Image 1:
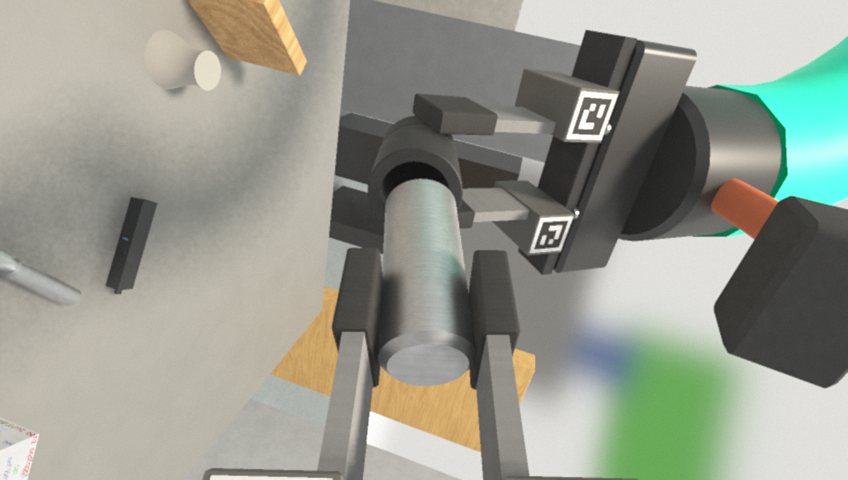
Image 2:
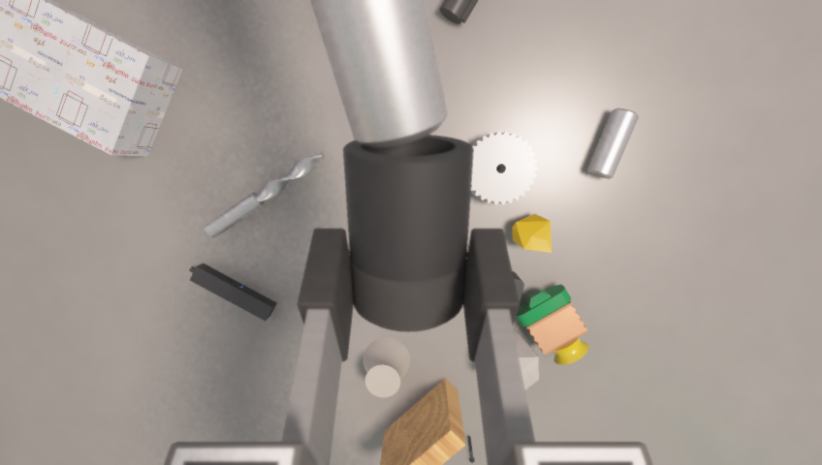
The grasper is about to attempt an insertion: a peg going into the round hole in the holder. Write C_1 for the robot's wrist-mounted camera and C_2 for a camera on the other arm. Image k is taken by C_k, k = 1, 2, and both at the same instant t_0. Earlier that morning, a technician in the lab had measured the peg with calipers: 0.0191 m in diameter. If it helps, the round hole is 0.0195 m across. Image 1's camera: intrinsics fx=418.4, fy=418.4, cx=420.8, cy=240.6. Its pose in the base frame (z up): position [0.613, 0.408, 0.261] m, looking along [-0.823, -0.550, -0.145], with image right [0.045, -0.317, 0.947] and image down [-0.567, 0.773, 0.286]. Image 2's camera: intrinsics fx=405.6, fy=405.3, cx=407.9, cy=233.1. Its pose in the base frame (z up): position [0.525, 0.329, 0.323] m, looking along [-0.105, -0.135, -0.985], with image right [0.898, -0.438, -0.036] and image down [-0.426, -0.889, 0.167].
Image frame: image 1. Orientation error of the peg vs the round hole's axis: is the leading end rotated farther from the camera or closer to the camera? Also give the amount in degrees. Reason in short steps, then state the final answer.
If it were straight, the peg would be seen about 25° from end-on
It's seen about 39° from end-on
Its rear end leans 39 - 25 = 14° farther from the camera, so its leading end points closer to the camera
Final answer: closer, 14 degrees
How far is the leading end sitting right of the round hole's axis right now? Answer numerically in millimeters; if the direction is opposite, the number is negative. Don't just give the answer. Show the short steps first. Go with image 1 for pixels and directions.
Leading end at [420, 204], round hole at [414, 194]
Gap along the axis ≈ 2.9 mm
Pushed straight in, it lands at [420, 199]
Its miss has a component of 6.2 px right
Scale that way ≈ 3.58 px/mm
Offset = 6.2 / 3.58 = 1.7 mm
Final answer: 1.7
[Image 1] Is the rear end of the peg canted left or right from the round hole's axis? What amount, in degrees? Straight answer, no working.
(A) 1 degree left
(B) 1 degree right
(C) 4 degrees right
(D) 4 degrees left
C
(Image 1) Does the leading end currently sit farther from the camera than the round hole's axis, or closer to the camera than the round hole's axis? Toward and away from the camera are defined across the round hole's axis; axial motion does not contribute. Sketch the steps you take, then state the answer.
Image 1: leading end at [420, 204], round hole at [414, 194]
Image 2: leading end at [402, 132], round hole at [408, 145]
Let g be the gap along the axis, d the offset away from image 1's camera, and s the offset to the right in image 1
s ≈ 1.7 mm
In image 1 it looks 2.3 mm out along the axis: 0.4 g + 0.92 d - 0.02 s = 2.3
In image 2 it looks 2.5 mm out along the axis: 0.98 g - 0.02 d - 0.2 s = 2.5
Solving: g = 2.9 mm, d = 1.3 mm
Final answer: farther
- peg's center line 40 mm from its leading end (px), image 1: [426, 327]
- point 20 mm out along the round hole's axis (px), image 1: [412, 228]
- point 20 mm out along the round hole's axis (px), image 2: [408, 37]
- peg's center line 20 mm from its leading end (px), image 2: [374, 22]
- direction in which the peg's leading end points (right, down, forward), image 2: [0.24, 0.85, 0.47]
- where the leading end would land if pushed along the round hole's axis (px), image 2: [402, 147]
